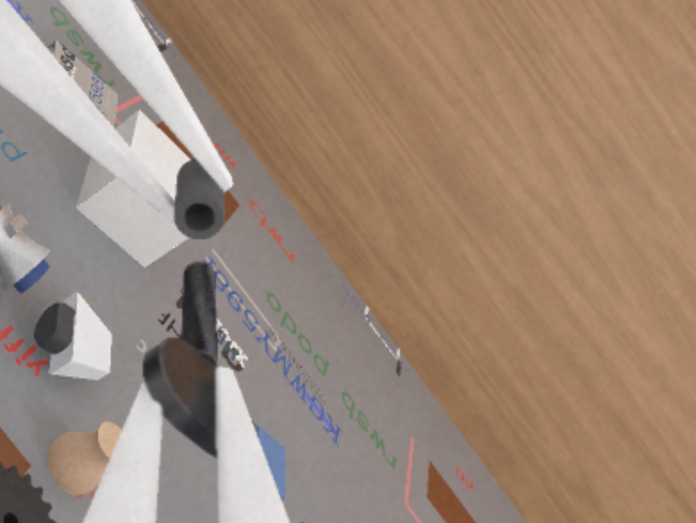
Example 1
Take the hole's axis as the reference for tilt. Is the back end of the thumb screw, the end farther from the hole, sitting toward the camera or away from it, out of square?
Away from it

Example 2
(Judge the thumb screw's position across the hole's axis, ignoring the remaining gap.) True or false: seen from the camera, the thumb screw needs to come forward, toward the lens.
True

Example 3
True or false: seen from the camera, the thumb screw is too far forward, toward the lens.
False

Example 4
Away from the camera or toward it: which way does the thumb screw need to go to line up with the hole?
toward
